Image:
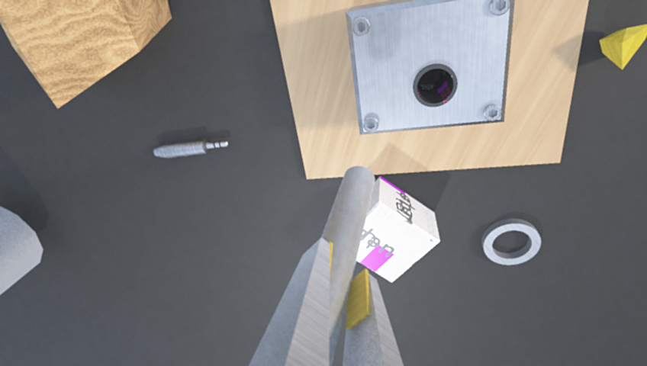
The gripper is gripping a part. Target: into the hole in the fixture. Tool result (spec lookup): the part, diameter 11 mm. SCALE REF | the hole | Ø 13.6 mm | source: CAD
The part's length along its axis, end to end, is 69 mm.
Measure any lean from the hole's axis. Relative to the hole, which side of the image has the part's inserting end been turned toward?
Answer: Right
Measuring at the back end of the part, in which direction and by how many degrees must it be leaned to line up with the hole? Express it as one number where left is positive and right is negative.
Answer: -6°
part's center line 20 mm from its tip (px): (348, 215)
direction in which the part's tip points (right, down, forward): [0.25, -0.56, 0.79]
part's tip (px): (359, 179)
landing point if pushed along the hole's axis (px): (364, 141)
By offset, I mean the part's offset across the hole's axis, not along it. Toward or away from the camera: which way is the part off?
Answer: Away from the camera
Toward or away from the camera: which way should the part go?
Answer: Toward the camera
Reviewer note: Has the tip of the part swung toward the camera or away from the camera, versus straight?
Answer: The tip has swung 4° toward the camera.
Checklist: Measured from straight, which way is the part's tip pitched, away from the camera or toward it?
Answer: The tip is pitched 4° toward the camera.
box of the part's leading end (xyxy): [343, 165, 374, 191]
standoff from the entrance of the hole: 34 mm
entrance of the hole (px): (435, 86)
